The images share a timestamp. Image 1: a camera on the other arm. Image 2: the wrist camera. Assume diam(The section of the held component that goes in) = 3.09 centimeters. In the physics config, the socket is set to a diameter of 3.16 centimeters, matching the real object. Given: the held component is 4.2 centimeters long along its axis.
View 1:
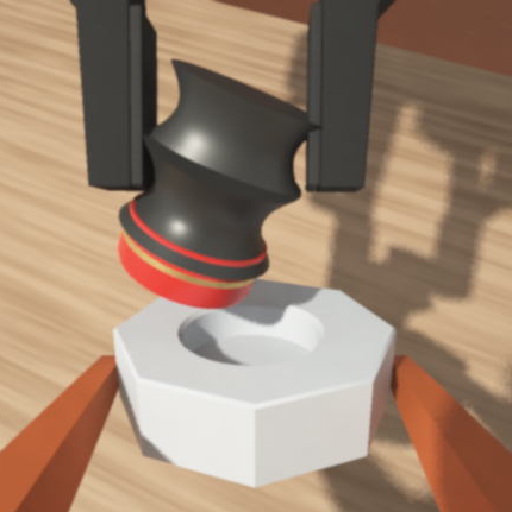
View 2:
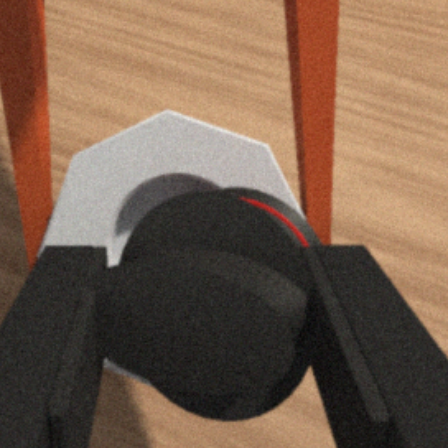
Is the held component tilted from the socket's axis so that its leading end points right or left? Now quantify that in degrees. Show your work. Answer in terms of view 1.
Leading end at (183, 270)
30 mm back along its center line: (230, 148)
If it were straight, that would be at (177, 135)
The difference has a component of 52.7 px right
At about 4.89 px/mm, that's 52.7 / 4.89 = 10.8 mm
Its rear end leans asin(10.8 / 30) = 21° that way, so its leading end points left
=> Left, 21°
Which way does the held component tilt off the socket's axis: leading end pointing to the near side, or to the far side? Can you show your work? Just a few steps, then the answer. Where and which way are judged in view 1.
If it were straight, the held component would be seen about 70° from end-on
It's seen about 63° from end-on
Its rear end leans 70 - 63 = 7° to the near side, so its leading end points to the far side
=> Far side
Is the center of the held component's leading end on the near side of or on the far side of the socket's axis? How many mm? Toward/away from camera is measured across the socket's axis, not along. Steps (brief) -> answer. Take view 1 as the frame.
View 1: leading end at (183, 270), socket at (251, 329)
View 2: leading end at (252, 272), socket at (178, 246)
Let g be the gap along the axis, d the offset away from view 1's camera, and s the offset to the right in view 1
s ≈ -15.0 mm
In view 1 it looks 13.3 mm out along the axis: 0.9 g + 0.44 d + 0.03 s = 13.3
In view 2 it looks 3.7 mm out along the axis: 0.22 g + 0.96 d + 0.18 s = 3.7
Solving: g = 13.5 mm, d = 3.6 mm
=> Far side, 3.6 mm
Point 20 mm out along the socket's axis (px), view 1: (251, 246)
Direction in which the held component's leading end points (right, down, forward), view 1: [-0.37, 0.82, 0.43]
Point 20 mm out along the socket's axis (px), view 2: (177, 270)
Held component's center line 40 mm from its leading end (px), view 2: (177, 321)
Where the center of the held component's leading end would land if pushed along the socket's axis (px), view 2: (245, 255)
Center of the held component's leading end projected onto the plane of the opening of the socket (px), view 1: (186, 324)
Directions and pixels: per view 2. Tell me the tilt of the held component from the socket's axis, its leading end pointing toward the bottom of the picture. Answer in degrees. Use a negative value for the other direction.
5
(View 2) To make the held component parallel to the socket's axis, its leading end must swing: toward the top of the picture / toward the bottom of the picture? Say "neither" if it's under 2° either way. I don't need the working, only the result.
Up
